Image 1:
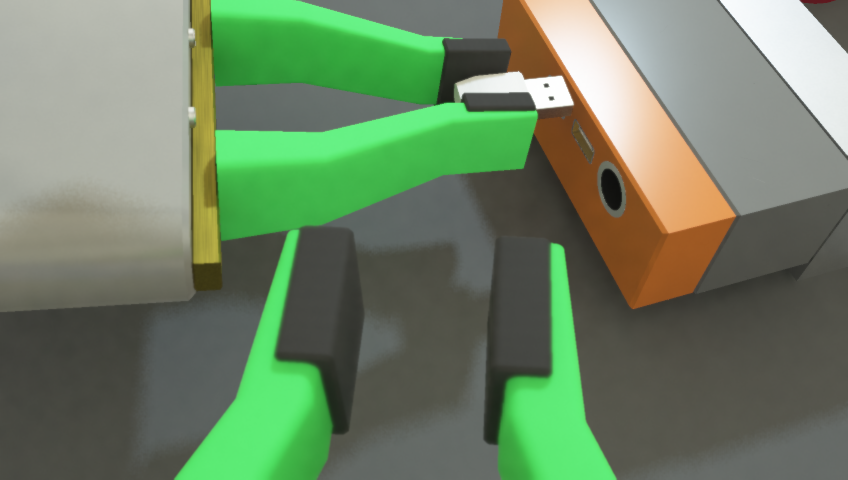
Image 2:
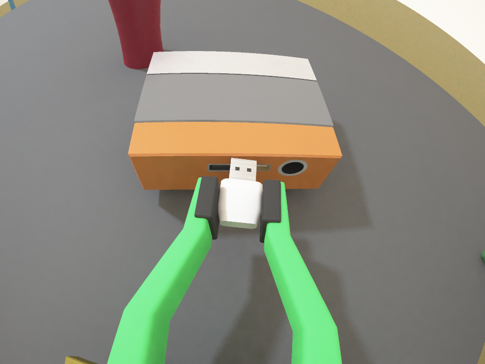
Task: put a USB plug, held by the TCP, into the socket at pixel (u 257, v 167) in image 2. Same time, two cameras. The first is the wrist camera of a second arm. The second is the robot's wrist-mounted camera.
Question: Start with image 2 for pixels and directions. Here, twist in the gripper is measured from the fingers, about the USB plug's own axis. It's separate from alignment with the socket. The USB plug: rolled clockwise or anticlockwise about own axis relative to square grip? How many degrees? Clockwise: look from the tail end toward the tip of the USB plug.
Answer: Clockwise, 7°
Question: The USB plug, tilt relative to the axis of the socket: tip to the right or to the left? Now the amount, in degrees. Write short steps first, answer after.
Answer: Tip at (243, 161)
30 mm back along its center line: (238, 222)
If it were straight, that would be at (248, 222)
The difference has a component of 9.9 px to the left
At about 2.41 px/mm, that's 9.9 / 2.41 = 4.1 mm
Its tail end leans asin(4.1 / 30) = 8° that way, so its tip points to the right
=> Right, 8°
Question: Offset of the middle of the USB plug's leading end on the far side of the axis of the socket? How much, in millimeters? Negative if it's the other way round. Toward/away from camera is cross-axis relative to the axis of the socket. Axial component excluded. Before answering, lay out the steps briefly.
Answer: Image 2: tip at (243, 161), socket at (257, 167)
Image 1: tip at (566, 95), socket at (582, 141)
Let g be the gap along the axis, d the offset away from image 2's camera, and s the offset to the right in image 2
s ≈ -6.6 mm
In image 2 it looks -3.7 mm out along the axis: 0.85 g + 0.52 d + 0.02 s = -3.7
In image 1 it looks -13.6 mm across the axis (down is positive): 0.76 d + 0.64 s = -13.6
Solving: g = 3.3 mm, d = -12.3 mm
=> -12.3
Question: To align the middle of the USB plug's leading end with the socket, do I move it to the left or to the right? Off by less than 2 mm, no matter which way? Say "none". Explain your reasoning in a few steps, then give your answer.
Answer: Tip at (243, 161), socket at (257, 167)
Gap along the axis ≈ 3.3 mm
Pushed straight in, it lands at (243, 155)
Its miss has a component of 13.3 px to the left
Scale that way ≈ 2.02 px/mm
Offset = 13.3 / 2.02 = 6.6 mm
=> Right
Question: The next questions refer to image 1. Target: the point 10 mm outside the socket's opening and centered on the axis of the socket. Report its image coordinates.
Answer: (551, 148)
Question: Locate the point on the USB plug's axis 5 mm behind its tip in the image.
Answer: (550, 97)
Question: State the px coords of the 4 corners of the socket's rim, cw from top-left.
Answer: (575, 119), (594, 150), (590, 163), (572, 132)
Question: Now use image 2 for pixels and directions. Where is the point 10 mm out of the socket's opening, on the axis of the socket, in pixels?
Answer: (259, 184)
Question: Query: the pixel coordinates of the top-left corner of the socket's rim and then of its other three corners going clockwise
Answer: (246, 165), (270, 165), (268, 170), (244, 170)
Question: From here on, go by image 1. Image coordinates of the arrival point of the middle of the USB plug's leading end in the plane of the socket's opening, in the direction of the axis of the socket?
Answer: (577, 93)
